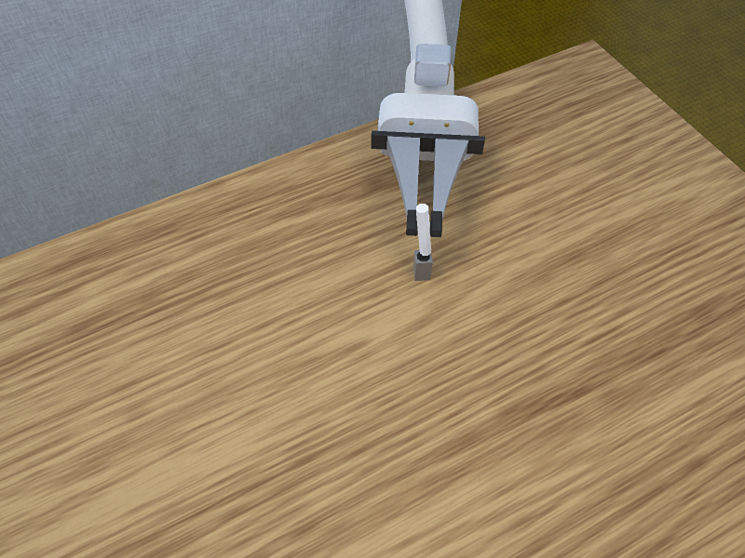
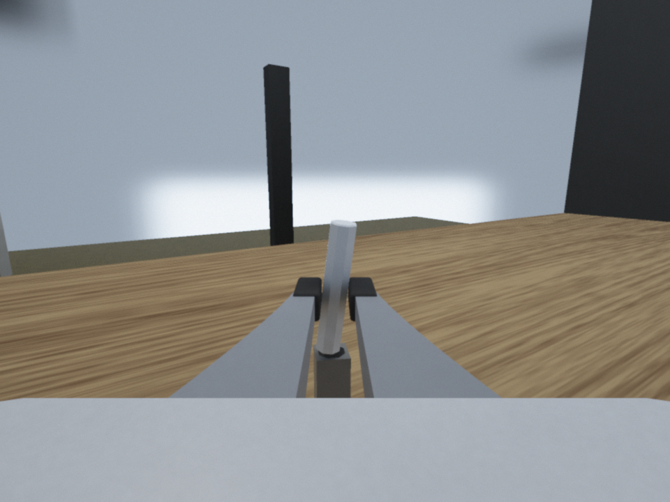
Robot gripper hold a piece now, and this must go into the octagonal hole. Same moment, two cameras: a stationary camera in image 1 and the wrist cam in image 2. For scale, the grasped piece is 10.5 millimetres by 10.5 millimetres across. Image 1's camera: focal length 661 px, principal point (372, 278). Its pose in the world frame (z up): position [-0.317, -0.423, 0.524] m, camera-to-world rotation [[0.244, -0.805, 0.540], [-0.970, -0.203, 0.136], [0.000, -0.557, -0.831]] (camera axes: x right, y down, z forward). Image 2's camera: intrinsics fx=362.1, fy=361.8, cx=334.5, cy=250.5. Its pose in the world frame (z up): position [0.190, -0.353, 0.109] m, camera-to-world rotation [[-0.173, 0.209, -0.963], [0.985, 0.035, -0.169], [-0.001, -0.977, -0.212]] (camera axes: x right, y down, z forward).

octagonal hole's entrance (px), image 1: (423, 256)
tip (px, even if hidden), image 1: (425, 251)
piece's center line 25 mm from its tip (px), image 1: (424, 233)
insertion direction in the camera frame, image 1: [0.00, 0.56, 0.83]
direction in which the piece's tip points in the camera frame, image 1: [0.11, 0.62, 0.78]
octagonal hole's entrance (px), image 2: (331, 351)
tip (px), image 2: (327, 348)
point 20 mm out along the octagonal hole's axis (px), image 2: (331, 310)
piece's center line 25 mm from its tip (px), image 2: (334, 297)
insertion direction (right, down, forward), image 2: [0.00, 0.98, 0.21]
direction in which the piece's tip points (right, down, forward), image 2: [-0.12, 0.95, 0.28]
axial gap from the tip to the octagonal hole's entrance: 3.2 mm
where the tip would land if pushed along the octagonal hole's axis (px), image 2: (327, 354)
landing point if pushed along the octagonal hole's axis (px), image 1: (425, 253)

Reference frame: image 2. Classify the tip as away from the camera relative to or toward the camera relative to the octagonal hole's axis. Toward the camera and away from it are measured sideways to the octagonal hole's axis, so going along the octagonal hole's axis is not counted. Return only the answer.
toward

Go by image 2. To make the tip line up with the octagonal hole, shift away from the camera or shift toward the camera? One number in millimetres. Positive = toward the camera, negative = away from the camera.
-3.1

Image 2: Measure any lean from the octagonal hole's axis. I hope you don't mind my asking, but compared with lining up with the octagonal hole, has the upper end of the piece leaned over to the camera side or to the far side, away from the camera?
Camera side

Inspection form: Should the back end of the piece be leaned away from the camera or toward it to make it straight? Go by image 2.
The back end should be leaned 4° away from the camera.

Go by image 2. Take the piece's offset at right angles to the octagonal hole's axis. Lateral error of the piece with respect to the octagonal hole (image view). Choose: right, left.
Left

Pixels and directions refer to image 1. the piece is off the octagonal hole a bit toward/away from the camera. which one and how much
away, 3.3 mm
